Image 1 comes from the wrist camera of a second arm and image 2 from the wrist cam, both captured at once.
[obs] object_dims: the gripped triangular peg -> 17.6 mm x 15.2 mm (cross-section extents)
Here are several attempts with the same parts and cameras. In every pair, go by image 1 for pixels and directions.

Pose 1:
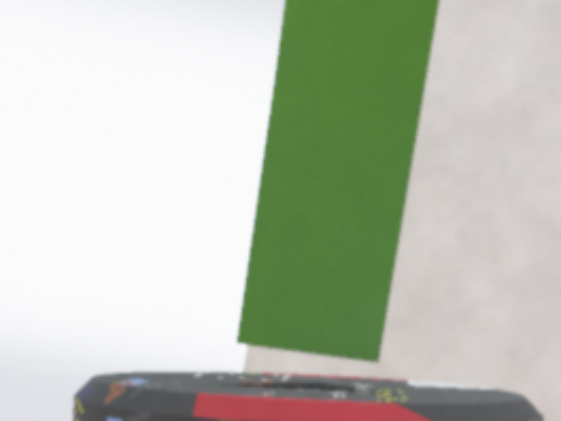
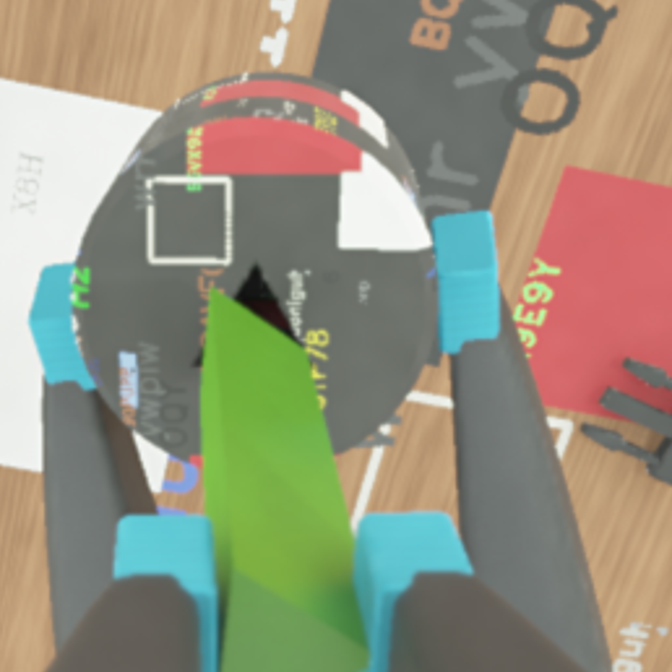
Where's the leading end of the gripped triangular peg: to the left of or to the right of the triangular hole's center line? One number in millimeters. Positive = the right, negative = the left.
-2

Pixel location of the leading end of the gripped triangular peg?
x=293, y=350

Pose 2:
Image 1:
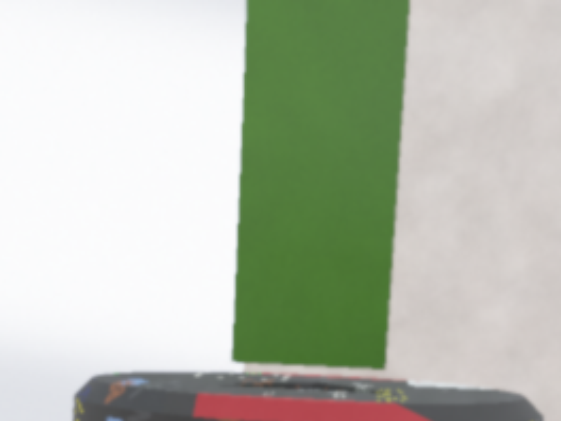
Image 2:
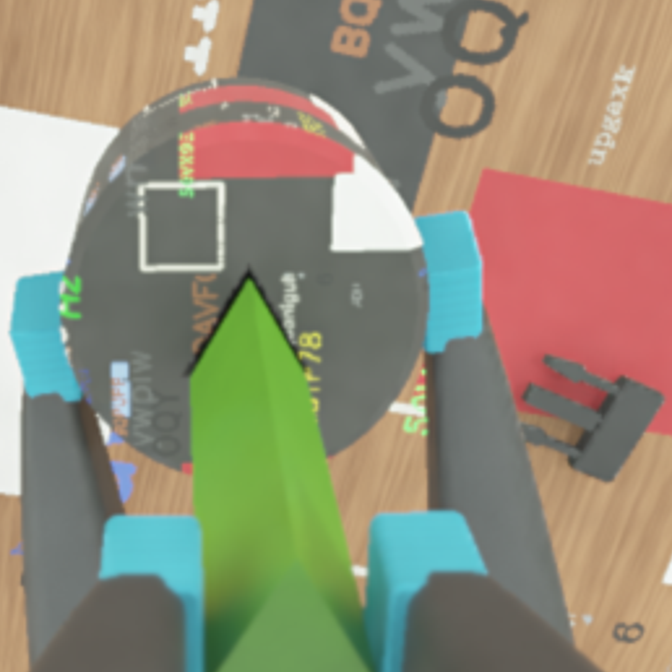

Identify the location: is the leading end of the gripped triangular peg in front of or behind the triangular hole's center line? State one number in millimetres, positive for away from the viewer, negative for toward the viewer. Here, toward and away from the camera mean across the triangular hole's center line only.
0

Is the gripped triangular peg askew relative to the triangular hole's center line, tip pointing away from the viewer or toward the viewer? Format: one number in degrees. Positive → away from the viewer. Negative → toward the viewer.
0

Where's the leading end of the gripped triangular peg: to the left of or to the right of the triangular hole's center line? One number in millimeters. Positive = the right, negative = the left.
0

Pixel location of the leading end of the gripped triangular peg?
x=309, y=364

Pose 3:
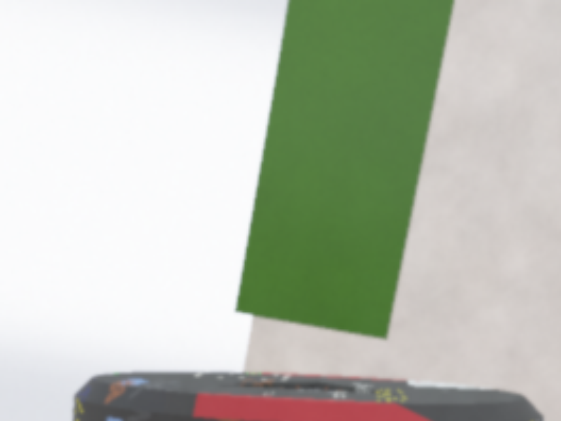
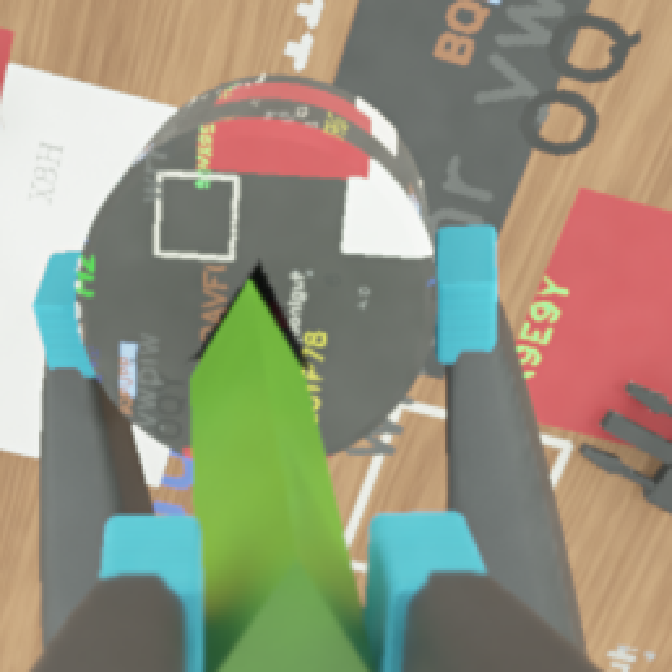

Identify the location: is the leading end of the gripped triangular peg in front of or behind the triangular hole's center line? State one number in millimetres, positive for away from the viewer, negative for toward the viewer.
0

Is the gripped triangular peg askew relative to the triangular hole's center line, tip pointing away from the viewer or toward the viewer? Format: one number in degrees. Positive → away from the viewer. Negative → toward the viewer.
0

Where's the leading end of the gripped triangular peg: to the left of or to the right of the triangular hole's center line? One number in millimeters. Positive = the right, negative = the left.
0

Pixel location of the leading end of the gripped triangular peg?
x=310, y=326

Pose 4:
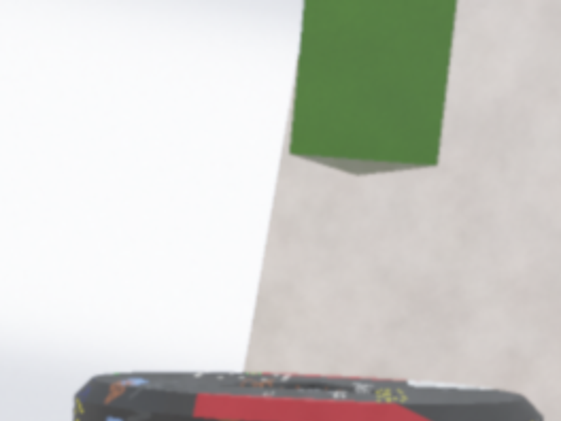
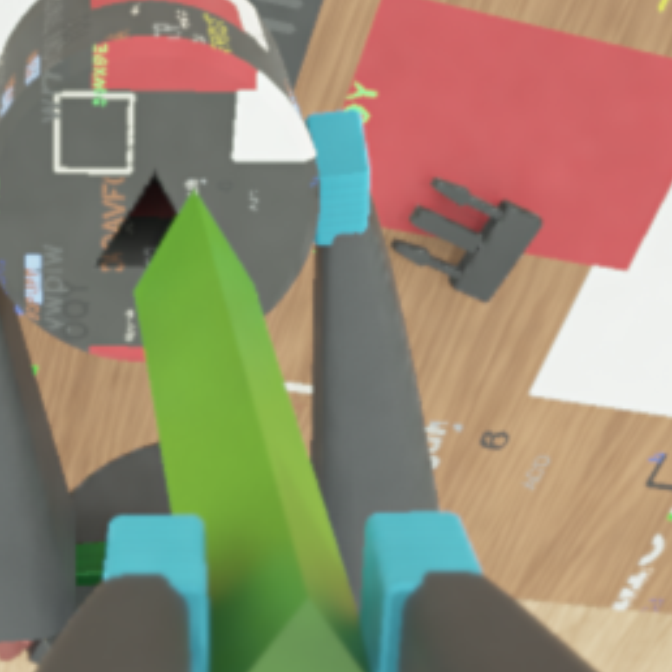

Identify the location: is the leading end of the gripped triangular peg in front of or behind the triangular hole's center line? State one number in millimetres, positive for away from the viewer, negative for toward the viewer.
+10

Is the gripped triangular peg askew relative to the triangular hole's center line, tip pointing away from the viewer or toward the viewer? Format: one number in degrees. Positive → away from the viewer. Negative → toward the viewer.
0

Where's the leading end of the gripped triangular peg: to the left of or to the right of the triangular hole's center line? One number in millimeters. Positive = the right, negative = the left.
+5

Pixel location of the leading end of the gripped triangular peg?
x=360, y=165
